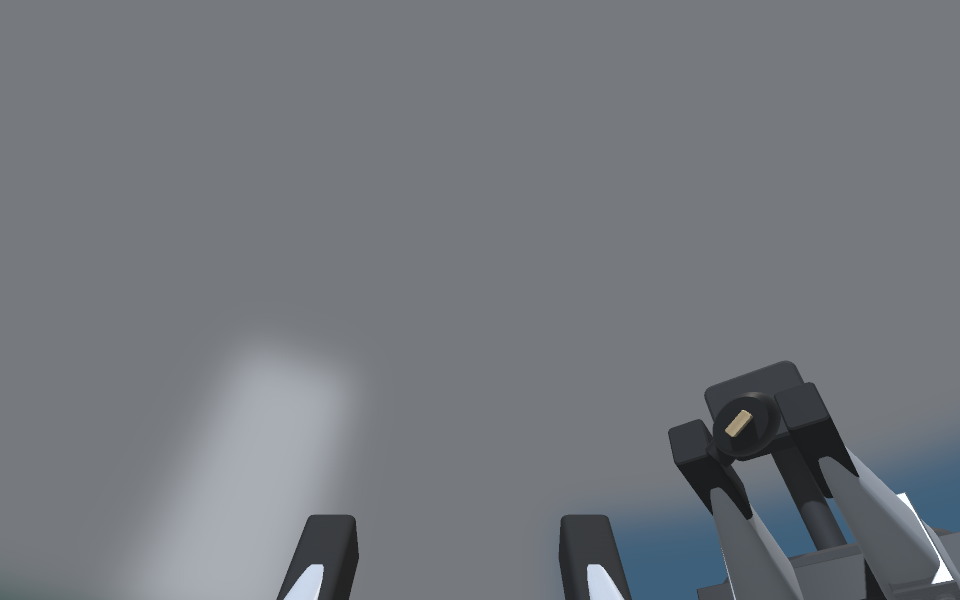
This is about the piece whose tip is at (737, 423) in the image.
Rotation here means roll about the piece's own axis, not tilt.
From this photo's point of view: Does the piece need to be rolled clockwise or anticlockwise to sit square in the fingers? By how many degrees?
30° clockwise
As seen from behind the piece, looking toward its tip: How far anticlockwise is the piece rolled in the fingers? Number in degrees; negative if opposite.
-30
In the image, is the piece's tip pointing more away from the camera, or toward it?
toward
